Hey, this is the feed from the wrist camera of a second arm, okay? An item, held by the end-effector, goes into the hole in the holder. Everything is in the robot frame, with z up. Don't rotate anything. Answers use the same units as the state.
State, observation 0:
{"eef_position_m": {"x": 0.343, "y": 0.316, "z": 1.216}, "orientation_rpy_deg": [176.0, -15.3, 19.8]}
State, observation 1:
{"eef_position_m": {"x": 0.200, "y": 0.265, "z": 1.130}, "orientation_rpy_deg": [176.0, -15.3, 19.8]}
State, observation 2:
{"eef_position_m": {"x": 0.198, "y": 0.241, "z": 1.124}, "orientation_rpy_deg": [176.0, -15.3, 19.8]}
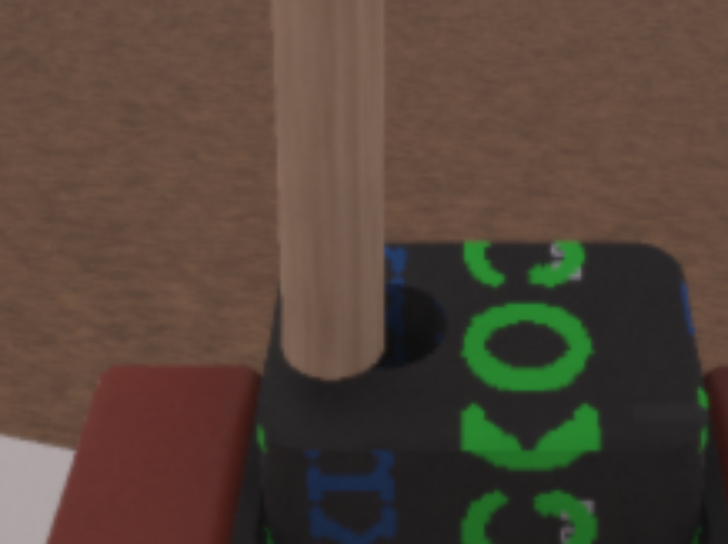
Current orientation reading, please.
[176.0, -15.3, 19.8]
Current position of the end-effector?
{"x": 0.198, "y": 0.241, "z": 1.124}
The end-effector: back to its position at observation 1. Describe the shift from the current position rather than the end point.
{"x": 0.002, "y": 0.024, "z": 0.006}
